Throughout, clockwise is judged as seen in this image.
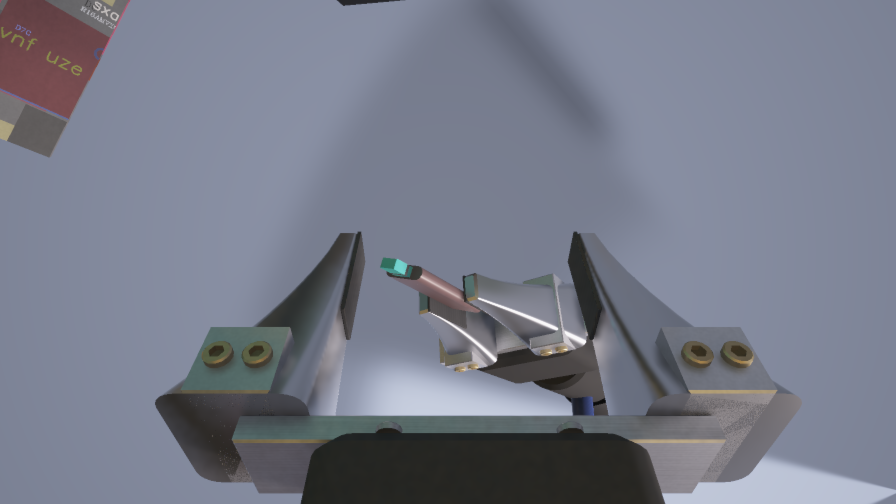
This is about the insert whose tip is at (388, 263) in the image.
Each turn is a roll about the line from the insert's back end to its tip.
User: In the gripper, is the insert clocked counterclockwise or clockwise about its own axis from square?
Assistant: Clockwise
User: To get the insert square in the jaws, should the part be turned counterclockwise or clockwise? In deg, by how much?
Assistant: 22° counterclockwise
